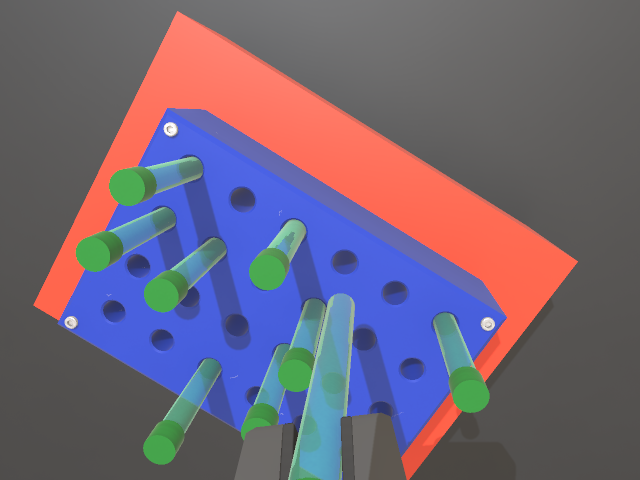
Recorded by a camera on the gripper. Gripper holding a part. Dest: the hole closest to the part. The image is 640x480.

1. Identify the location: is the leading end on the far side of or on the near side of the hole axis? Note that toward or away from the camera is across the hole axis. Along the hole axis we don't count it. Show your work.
Leading end at (341, 305), hole at (344, 263)
Gap along the axis ≈ 37.4 mm
Pushed straight in, it lands at (346, 271)
Its miss has a component of 7.5 px to the far side
Scale that way ≈ 2.58 px/mm
Offset = 7.5 / 2.58 = 2.9 mm
Answer: Far side
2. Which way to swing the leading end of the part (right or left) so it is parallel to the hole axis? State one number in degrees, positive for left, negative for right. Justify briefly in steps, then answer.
Leading end at (341, 305)
50 mm back along its center line: (329, 384)
If it were straight, that would be at (329, 384)
The difference has a component of 0.0 px left
At about 4.63 px/mm, that's 0.0 / 4.63 = 0.0 mm
Its back end leans asin(0.0 / 50) = 0° that way
Answer: 0
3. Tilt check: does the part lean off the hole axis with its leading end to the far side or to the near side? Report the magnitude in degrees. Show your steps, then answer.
If it were straight, the part would be seen about 20° from end-on
It's seen about 20° from end-on
Its back end leans 20 - 20 = 0°
Answer: 0 deg
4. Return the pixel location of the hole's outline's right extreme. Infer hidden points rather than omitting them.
(356, 265)
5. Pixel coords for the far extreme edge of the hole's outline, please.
(342, 274)
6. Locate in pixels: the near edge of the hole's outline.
(346, 251)
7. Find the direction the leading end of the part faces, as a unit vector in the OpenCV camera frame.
[0.09, -0.22, 0.97]
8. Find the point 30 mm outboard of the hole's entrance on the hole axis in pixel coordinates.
(340, 288)
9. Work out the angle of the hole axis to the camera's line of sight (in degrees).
16 deg
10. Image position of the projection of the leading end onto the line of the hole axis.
(339, 295)
